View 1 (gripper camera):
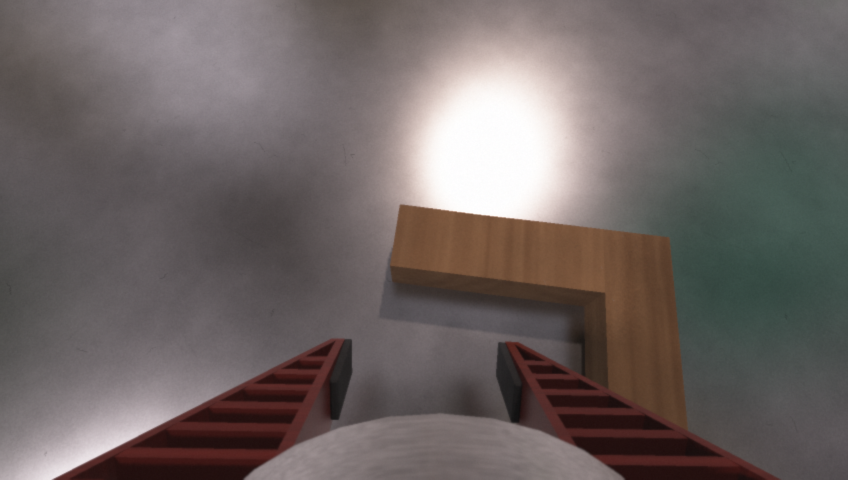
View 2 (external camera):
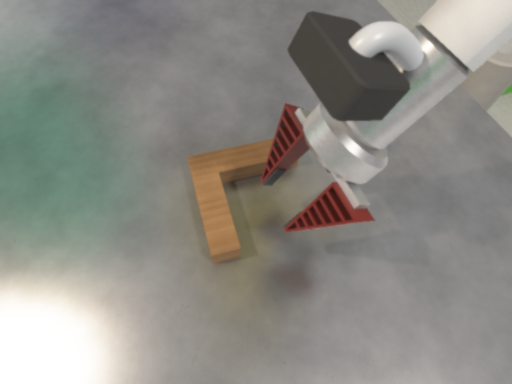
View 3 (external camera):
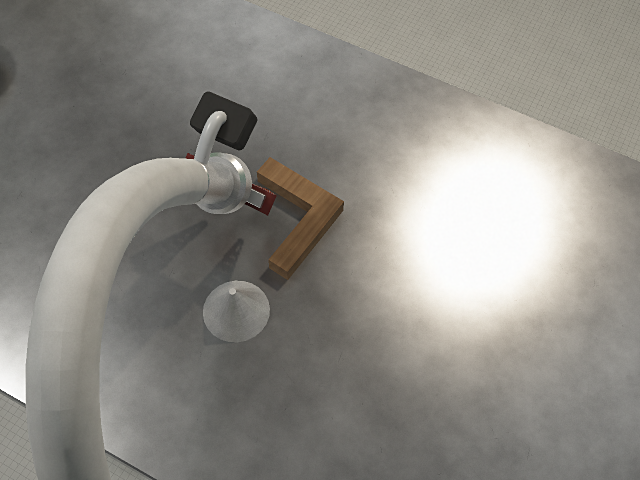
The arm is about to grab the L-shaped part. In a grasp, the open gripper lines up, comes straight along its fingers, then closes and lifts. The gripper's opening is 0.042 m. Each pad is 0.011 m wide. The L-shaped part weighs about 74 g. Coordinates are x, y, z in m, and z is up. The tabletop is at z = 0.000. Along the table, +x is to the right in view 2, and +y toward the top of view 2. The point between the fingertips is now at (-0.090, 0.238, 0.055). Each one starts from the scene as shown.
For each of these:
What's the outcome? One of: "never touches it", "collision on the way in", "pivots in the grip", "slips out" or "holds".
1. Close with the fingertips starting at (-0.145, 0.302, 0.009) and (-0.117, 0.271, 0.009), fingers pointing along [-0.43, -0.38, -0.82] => collision on the way in
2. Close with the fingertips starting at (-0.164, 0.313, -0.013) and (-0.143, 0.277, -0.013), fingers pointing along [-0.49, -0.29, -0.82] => collision on the way in
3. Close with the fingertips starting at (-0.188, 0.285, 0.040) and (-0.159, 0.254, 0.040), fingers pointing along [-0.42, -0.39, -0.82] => never touches it
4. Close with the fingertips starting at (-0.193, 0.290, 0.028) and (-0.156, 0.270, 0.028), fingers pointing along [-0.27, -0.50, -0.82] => never touches it
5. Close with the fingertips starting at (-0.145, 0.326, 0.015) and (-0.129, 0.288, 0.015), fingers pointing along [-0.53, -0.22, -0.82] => holds
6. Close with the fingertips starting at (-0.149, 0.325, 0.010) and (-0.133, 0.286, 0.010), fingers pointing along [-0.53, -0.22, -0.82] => holds
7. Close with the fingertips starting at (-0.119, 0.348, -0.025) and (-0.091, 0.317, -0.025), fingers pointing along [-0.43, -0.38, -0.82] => collision on the way in
